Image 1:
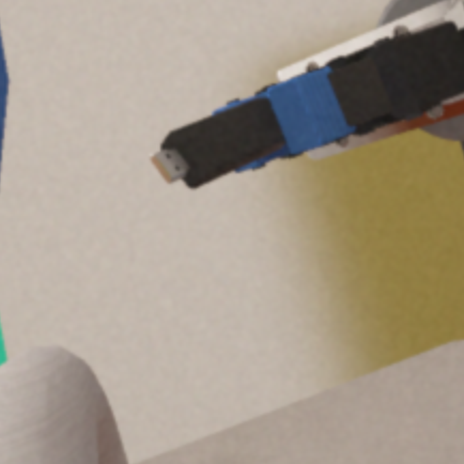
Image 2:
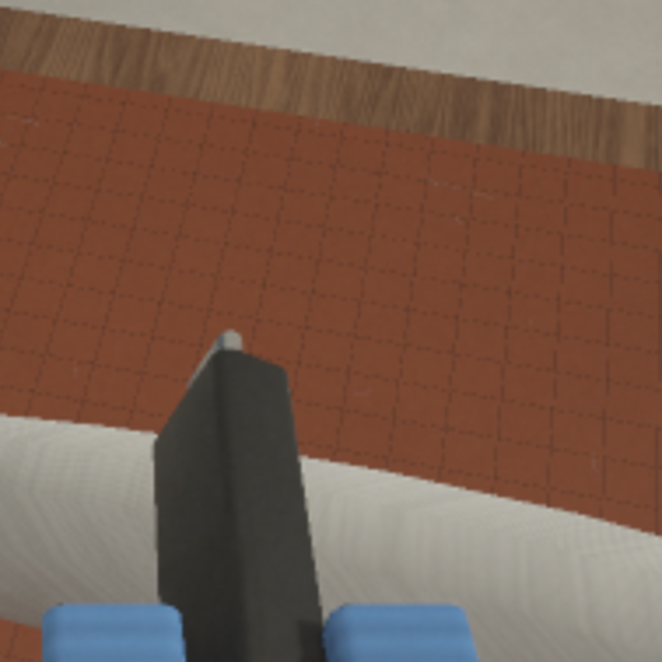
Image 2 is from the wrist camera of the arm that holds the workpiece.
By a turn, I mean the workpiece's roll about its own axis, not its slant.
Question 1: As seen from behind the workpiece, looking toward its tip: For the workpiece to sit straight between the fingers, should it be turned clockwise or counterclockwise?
Counterclockwise

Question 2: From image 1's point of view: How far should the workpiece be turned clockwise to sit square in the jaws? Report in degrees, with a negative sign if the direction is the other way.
23
